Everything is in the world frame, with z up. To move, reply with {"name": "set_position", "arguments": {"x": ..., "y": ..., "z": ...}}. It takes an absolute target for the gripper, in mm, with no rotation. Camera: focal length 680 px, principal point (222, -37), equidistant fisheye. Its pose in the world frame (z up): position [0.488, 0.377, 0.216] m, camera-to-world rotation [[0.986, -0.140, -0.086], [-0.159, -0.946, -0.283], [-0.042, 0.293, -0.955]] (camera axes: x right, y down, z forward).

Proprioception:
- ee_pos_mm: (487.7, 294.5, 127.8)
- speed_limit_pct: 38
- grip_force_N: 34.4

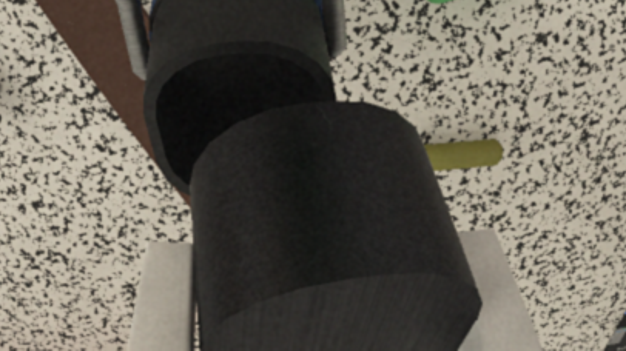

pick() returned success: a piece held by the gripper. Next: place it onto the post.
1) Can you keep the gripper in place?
{"name": "set_position", "arguments": {"x": 487.7, "y": 294.5, "z": 127.8}}
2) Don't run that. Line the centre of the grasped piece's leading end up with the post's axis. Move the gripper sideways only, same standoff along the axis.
{"name": "set_position", "arguments": {"x": 477.0, "y": 299.3, "z": 129.1}}
